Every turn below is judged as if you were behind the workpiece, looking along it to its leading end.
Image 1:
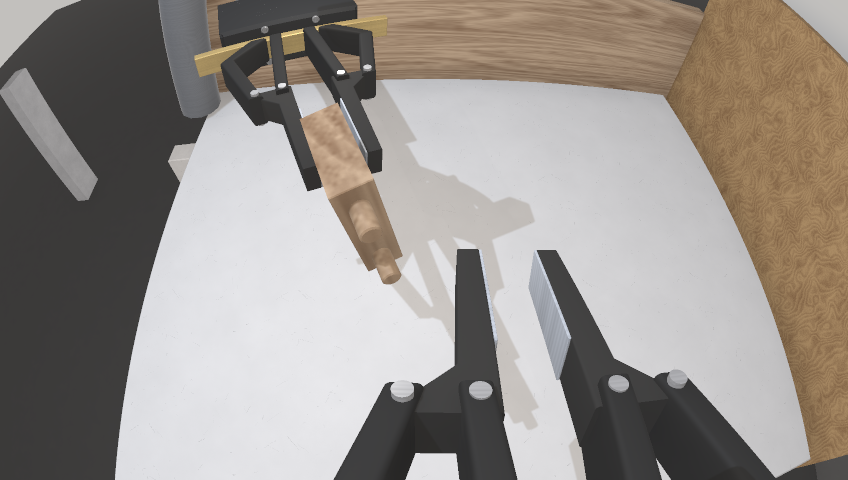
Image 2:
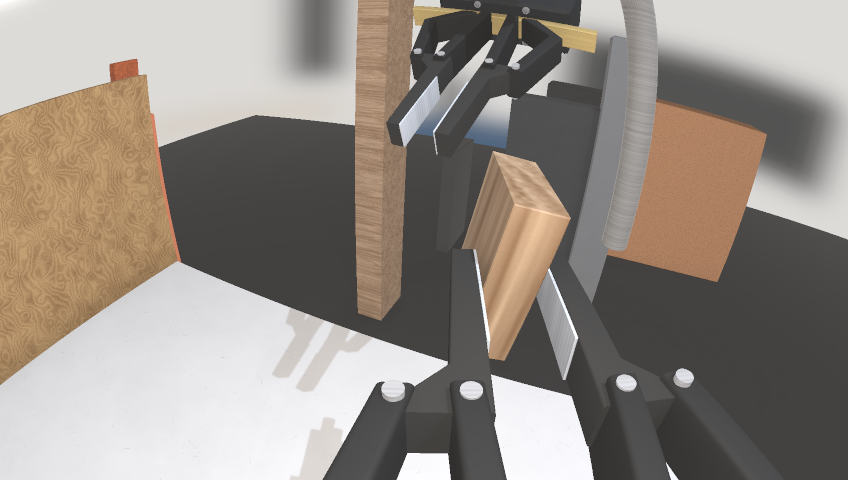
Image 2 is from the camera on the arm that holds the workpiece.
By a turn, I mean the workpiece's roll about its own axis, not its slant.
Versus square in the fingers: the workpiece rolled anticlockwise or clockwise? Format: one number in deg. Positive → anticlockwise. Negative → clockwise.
-13
